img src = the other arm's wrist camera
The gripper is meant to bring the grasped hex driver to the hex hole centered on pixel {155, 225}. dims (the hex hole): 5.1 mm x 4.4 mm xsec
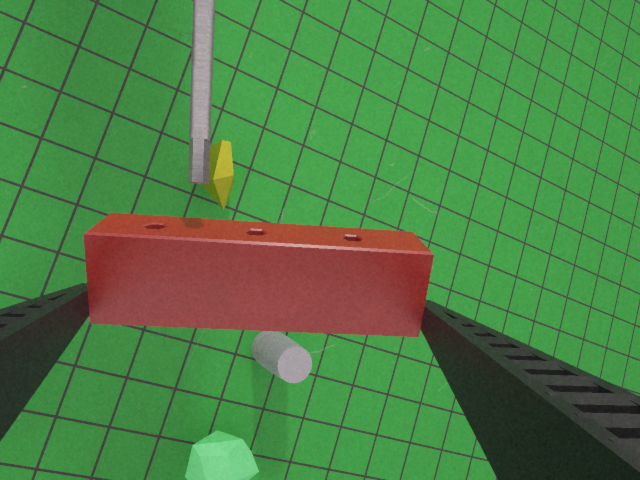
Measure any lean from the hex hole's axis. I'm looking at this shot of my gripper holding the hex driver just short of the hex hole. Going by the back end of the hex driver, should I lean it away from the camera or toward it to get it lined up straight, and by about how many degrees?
Toward the camera, 12°
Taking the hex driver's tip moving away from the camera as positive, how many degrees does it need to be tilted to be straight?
12°
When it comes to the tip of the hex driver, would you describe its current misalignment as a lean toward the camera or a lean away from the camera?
Toward
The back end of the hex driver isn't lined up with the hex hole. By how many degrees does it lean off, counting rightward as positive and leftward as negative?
+2°
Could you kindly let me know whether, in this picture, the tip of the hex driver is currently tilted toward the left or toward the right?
The tip is tilted toward the left.
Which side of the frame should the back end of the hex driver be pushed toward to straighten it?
Left
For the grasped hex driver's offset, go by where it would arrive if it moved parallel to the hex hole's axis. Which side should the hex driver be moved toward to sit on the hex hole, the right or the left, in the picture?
left
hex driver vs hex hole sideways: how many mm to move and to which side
9.8 mm, left
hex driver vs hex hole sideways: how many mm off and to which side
9.8 mm, right
